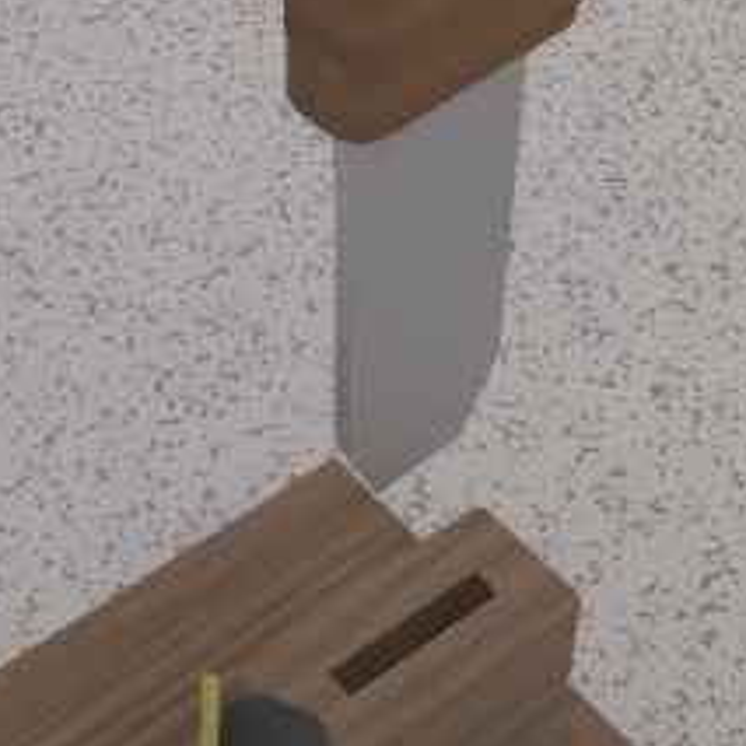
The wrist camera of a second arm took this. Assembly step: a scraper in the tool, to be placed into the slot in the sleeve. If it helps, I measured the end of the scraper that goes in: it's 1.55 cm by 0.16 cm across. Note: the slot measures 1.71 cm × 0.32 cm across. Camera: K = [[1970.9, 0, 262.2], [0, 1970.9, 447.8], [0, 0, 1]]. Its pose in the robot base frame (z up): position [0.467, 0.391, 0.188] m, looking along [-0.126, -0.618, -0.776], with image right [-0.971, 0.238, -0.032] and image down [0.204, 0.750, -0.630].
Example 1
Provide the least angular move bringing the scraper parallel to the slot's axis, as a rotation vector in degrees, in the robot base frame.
[0, 0, 0]
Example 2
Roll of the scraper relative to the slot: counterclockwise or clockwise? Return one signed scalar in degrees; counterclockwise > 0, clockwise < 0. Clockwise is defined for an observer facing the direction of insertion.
2
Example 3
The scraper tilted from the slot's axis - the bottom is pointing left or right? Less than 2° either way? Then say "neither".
neither
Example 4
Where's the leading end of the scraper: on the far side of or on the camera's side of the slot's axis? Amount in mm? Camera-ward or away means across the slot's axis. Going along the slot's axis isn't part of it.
Far side, 1.6 mm
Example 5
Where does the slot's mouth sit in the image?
(413, 632)
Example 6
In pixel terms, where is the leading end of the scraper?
(415, 462)
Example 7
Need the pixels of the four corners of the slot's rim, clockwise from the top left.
(326, 672), (475, 571), (498, 593), (349, 696)
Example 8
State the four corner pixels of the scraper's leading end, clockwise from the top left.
(371, 487), (452, 431), (459, 437), (378, 493)
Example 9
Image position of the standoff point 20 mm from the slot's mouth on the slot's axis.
(421, 493)
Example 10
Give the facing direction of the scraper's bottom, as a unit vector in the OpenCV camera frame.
[0.03, 0.63, 0.78]
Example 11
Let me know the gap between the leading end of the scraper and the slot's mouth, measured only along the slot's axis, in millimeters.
21.9 mm
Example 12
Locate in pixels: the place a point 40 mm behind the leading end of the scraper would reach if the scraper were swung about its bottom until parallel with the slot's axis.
(433, 71)
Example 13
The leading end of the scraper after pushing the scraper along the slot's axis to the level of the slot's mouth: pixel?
(408, 617)
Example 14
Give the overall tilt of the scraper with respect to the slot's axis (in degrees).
0°
